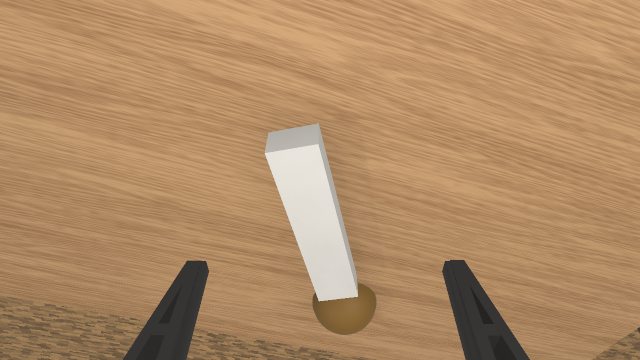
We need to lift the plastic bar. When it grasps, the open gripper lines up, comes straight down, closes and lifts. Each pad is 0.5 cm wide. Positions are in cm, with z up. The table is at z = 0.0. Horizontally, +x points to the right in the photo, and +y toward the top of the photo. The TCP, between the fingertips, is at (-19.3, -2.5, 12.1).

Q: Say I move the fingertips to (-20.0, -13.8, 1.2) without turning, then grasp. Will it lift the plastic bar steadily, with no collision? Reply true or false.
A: true

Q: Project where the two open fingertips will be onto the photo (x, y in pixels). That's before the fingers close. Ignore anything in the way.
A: (260, 242) and (363, 242)

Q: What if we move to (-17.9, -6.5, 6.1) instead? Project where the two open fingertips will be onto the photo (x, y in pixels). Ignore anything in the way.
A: (281, 216) and (429, 215)

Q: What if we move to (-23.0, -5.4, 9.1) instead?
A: (143, 250) and (317, 250)

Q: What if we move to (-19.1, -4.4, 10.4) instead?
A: (233, 261) and (428, 261)

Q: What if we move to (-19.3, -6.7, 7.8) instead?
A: (245, 248) and (403, 248)

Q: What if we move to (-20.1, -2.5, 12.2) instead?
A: (178, 266) and (413, 266)
